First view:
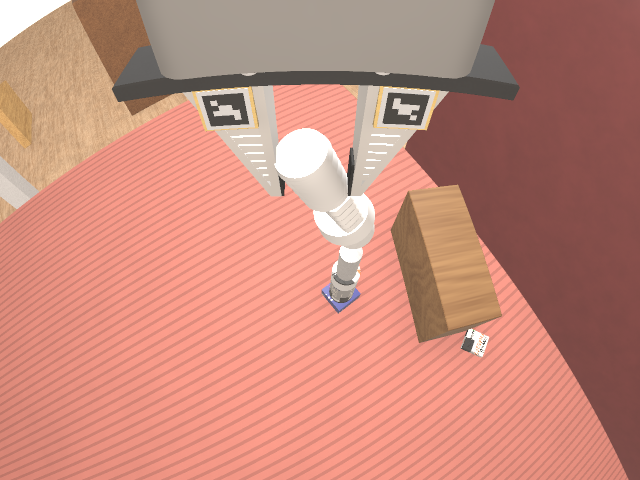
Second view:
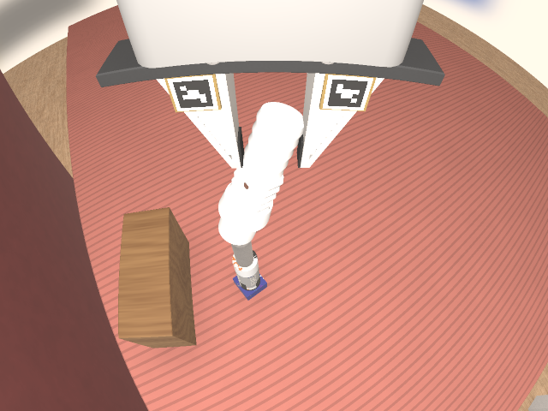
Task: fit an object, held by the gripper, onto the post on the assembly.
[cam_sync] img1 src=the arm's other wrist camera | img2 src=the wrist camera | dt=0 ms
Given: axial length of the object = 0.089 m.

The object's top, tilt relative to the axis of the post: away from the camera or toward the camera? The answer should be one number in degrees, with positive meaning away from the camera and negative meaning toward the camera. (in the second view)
2
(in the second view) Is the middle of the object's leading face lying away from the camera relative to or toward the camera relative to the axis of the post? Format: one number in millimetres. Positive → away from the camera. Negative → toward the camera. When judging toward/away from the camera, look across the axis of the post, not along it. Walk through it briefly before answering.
The second view: bottom at (236, 228), post at (240, 238)
The first view: bottom at (354, 229), post at (351, 251)
Let g be the gap along the axis, d the offset away from the second view's camera, and s the offset to the right in the second view
s ≈ -1.0 mm
In the second view it looks 6.2 mm out along the axis: 0.45 g + 0.9 d = 6.2
In the first view it looks 13.1 mm out along the axis: 0.37 g - 0.81 d - 0.45 s = 13.1
Solving: g = 23.5 mm, d = -4.9 mm
=> -4.9
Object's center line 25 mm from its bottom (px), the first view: (344, 214)
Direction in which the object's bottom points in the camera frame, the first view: [0.30, 0.27, 0.91]
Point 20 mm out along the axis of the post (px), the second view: (237, 224)
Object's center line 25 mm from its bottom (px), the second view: (246, 205)
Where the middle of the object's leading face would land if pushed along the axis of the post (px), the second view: (240, 244)
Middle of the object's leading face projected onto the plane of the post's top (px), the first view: (350, 244)
